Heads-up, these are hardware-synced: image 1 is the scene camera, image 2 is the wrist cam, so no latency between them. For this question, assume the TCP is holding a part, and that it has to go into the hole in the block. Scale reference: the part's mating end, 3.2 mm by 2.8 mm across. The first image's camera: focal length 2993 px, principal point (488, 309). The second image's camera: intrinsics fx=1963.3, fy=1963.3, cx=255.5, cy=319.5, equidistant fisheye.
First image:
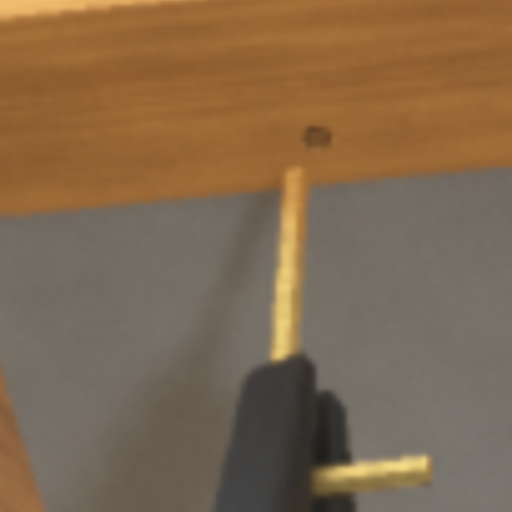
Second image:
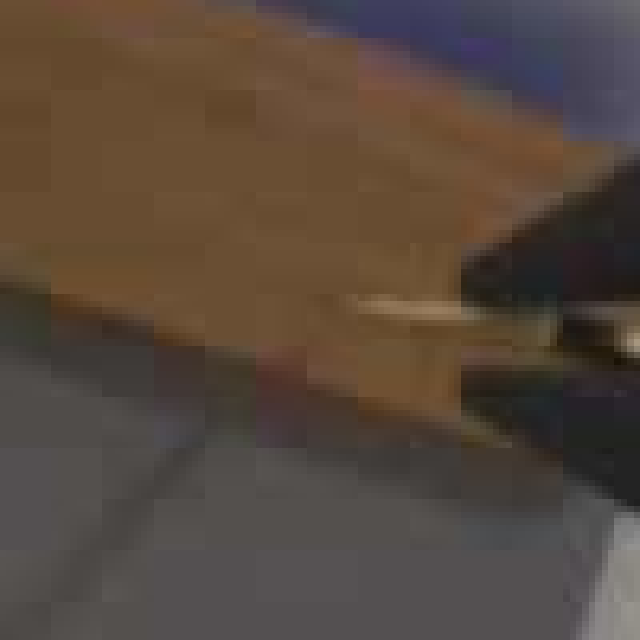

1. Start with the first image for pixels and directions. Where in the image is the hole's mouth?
(316, 139)
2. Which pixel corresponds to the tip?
(296, 175)
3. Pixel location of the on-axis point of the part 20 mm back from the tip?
(288, 291)
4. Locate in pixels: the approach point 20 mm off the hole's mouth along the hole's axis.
(313, 246)
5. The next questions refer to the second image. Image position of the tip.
(356, 314)
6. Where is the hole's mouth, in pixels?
(366, 314)
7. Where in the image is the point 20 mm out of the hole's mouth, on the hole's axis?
(443, 310)
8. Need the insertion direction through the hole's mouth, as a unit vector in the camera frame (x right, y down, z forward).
[-0.26, 0.01, 0.96]
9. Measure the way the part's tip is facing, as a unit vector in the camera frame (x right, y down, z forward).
[-0.22, -0.03, 0.98]
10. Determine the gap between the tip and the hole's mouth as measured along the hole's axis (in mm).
5.5 mm
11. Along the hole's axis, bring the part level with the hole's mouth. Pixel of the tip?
(337, 315)
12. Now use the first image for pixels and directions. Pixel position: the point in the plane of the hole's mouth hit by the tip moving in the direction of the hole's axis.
(297, 147)
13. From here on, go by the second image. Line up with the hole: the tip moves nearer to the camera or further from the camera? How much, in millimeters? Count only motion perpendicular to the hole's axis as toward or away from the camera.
Further, 2.8 mm
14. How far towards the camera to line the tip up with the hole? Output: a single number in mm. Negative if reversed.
-2.8
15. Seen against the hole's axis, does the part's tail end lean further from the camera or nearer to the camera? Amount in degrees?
Nearer, 3°
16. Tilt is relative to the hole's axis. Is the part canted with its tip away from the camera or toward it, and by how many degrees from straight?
Tip away from the camera, 3°
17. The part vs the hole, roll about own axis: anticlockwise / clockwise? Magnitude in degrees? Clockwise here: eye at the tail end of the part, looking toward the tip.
Hard to tell from this view: somewhere between 32° clockwise and 13° anticlockwise. I'd look again from closer, or from another side.
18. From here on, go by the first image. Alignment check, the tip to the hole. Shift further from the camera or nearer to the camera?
Nearer
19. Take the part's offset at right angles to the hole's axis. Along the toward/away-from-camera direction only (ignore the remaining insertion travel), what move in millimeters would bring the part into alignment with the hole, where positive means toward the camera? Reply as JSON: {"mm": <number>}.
{"mm": 1.4}
